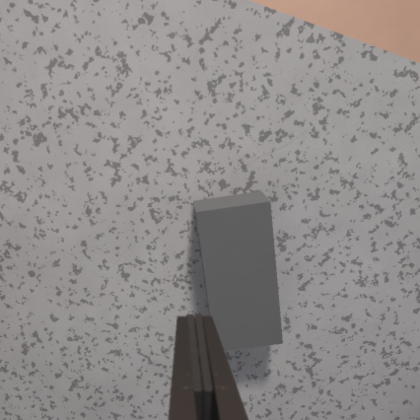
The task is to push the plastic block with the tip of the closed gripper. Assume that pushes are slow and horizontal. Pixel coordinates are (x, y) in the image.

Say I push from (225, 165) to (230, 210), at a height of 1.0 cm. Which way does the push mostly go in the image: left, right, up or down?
down

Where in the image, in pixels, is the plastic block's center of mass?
(238, 272)

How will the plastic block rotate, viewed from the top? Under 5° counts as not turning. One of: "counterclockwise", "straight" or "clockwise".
straight
